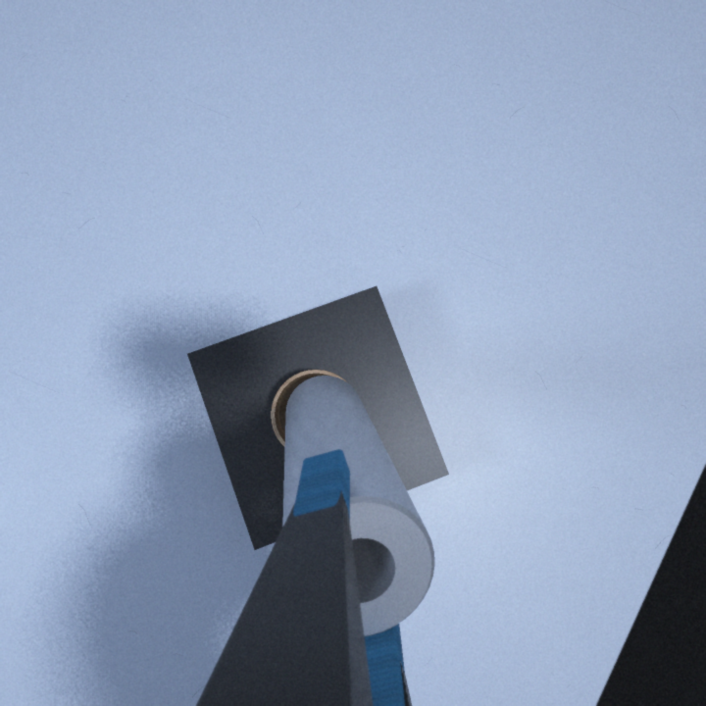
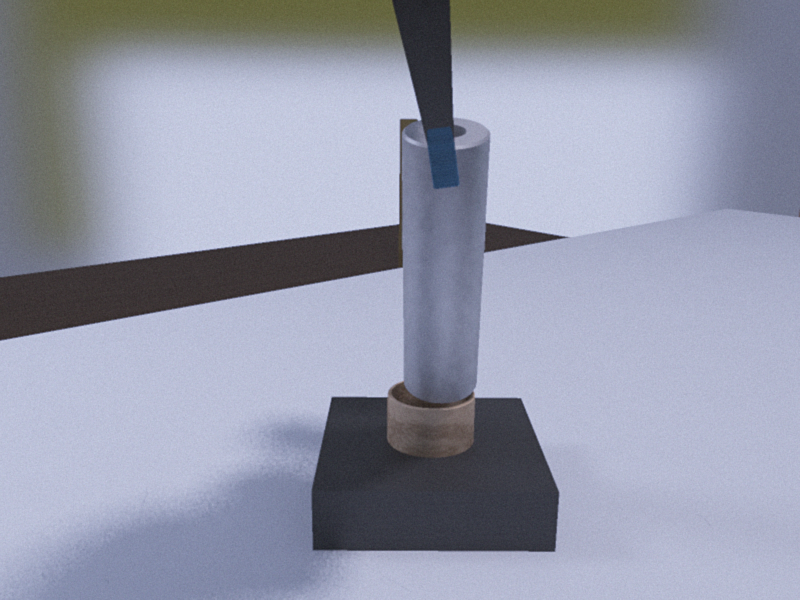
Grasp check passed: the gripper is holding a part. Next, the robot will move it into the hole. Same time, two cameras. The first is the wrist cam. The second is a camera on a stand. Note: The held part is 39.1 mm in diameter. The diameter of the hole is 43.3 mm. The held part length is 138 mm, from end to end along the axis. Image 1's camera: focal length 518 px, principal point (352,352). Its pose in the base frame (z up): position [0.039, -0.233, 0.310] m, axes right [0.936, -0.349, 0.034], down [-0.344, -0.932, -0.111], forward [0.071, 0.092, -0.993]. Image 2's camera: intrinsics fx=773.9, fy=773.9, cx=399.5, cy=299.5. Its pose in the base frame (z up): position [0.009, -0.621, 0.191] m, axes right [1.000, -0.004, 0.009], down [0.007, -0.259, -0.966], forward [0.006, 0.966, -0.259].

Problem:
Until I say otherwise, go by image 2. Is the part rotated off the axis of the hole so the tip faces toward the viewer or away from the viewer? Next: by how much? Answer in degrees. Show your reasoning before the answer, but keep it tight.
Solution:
If it were straight, the part would be seen about 69° from end-on
It's seen about 52° from end-on
Its rear end leans 69 - 52 = 17° toward the viewer, so its tip points away from the viewer
=> Away, 17 degrees
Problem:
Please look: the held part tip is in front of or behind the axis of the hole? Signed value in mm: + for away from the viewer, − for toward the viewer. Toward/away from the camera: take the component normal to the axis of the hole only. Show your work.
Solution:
Tip at (440,379), hole at (431,392)
Gap along the axis ≈ 7.7 mm
Pushed straight in, it lands at (439,393)
Its miss has a component of 0.5 px toward the viewer
Scale that way ≈ 0.7 px/mm
Offset = 0.5 / 0.7 = 0.7 mm
=> -0.7
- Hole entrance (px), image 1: (315,414)
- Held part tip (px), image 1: (324,412)
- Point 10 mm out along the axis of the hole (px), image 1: (315,414)
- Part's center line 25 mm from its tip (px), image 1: (327,428)
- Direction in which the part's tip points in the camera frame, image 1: [-0.12, -0.17, 0.98]
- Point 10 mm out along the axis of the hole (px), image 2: (431,375)
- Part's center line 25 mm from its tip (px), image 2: (441,341)
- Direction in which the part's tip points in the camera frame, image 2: [0.01, 0.85, 0.53]
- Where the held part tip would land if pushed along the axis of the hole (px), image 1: (324,412)
